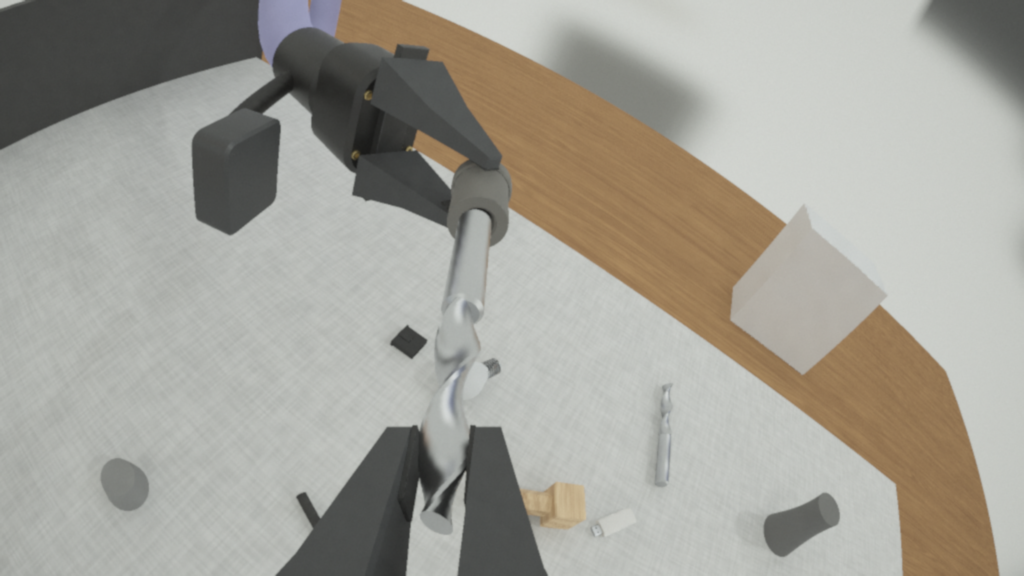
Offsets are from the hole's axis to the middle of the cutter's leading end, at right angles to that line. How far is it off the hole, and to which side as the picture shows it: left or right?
1.1 mm to the left
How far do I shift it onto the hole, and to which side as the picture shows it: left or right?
1.1 mm to the right
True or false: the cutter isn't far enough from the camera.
True
